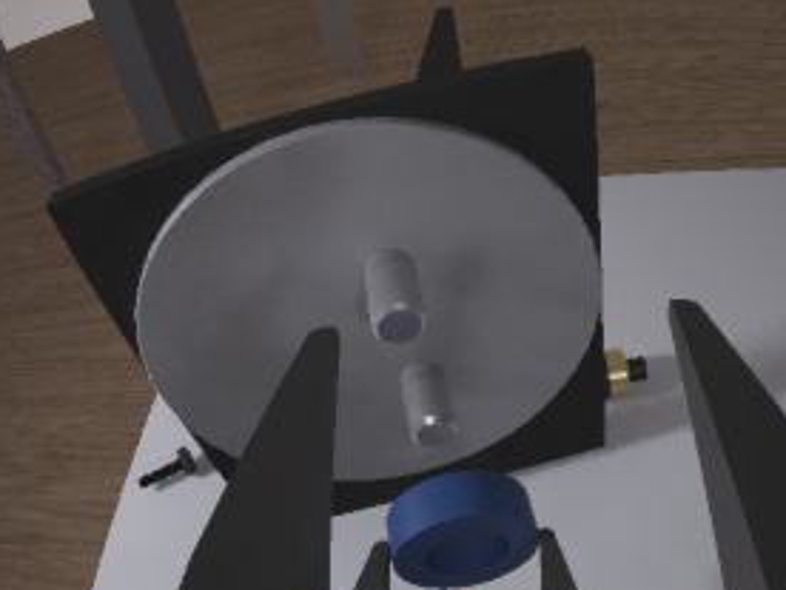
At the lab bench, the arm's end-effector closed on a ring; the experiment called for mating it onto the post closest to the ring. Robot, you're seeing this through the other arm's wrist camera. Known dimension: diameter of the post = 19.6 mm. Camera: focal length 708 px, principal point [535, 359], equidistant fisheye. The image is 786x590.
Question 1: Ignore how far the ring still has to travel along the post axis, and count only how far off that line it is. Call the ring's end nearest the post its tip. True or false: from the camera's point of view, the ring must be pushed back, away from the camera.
True
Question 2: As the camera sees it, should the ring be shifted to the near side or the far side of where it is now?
the far side
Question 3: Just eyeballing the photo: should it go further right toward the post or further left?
It should go further left.
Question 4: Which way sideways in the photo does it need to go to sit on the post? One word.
left
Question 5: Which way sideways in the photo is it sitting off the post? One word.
right
